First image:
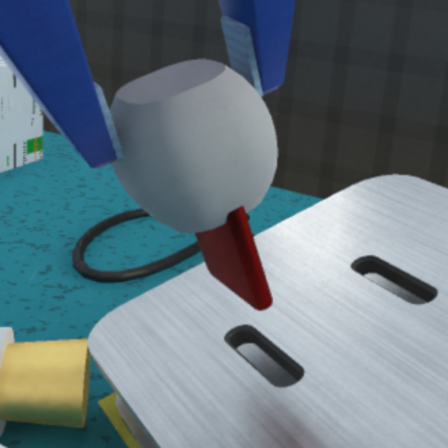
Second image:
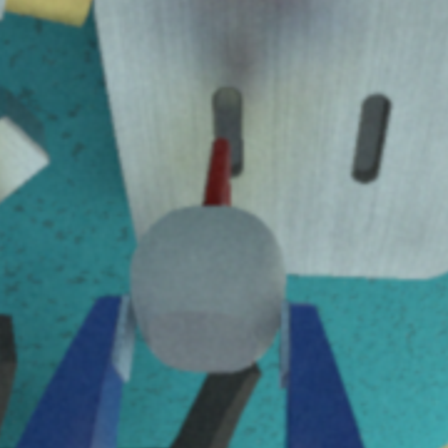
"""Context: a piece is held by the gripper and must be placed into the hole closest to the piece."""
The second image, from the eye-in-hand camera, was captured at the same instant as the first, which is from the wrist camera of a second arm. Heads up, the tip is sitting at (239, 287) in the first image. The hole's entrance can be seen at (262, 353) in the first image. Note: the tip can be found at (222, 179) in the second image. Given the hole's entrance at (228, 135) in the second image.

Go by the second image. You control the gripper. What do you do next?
It's lined up and straight, so slide it straight in.

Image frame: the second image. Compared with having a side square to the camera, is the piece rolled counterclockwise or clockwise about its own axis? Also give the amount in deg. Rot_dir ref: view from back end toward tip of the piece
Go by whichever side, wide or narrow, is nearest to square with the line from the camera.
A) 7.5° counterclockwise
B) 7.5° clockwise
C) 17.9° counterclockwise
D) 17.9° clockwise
A

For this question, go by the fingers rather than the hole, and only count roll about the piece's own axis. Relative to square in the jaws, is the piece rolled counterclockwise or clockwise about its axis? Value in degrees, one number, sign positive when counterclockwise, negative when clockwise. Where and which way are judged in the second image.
0.0
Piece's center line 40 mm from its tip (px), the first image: (183, 119)
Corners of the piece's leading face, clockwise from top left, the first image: (208, 272), (222, 264), (275, 303), (259, 312)
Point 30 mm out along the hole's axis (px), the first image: (225, 244)
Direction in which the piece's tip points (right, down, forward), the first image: [0.24, 0.83, 0.49]
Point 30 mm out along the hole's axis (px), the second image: (218, 210)
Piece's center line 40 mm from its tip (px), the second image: (206, 310)
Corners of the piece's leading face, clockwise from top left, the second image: (212, 138), (229, 138), (231, 216), (216, 216)
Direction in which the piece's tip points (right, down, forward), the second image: [0.05, -0.77, 0.63]
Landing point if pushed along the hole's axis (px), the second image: (228, 135)
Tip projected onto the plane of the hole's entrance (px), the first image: (262, 353)
